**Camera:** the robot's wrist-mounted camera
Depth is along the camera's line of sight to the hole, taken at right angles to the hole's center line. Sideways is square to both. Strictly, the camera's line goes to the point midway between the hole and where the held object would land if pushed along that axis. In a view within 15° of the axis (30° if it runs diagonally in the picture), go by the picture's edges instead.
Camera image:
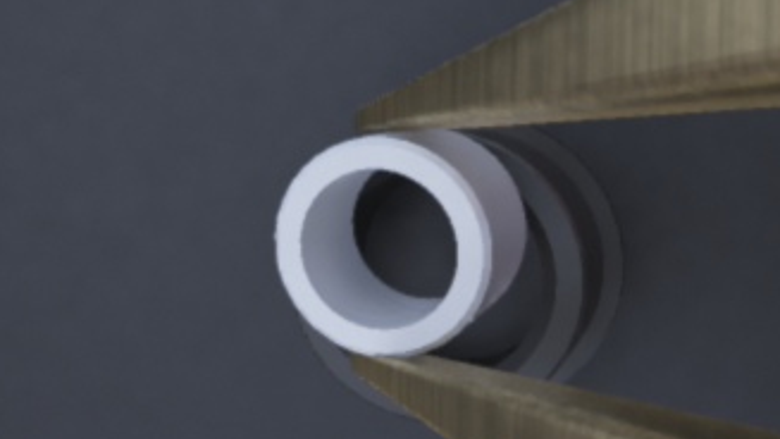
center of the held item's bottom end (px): (422, 226)
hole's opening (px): (427, 277)
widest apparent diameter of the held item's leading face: 203 px
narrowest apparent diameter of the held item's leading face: 192 px
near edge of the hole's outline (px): (530, 237)
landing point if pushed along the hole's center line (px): (424, 225)
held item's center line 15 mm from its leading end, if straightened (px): (382, 239)

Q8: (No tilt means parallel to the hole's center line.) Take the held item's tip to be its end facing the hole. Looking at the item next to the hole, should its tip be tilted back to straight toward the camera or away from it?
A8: Its tip should be tilted back away from the camera.

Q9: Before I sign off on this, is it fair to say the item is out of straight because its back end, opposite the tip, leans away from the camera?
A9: Yes

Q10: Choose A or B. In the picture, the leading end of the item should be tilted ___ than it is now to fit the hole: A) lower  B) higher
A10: A

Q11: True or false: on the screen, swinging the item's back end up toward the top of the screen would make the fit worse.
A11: False
